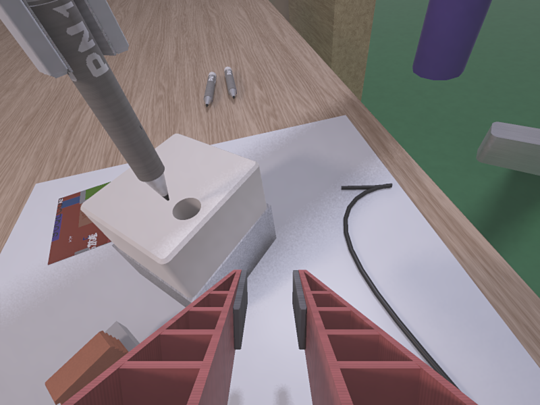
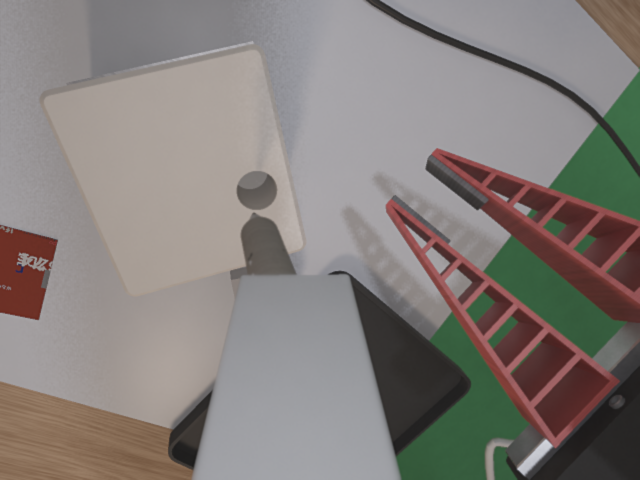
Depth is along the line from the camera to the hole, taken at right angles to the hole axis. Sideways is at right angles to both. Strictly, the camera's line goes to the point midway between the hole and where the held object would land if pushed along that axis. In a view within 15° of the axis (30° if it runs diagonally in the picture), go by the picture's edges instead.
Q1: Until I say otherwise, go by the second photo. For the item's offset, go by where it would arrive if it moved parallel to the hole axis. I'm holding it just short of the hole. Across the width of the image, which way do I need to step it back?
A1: To the right.
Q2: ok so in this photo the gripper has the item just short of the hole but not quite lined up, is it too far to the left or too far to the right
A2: too far to the left
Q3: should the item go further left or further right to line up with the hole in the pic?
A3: further right
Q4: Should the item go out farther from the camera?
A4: No
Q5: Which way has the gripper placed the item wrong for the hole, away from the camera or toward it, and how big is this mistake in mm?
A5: Away from the camera, 4.8 mm.
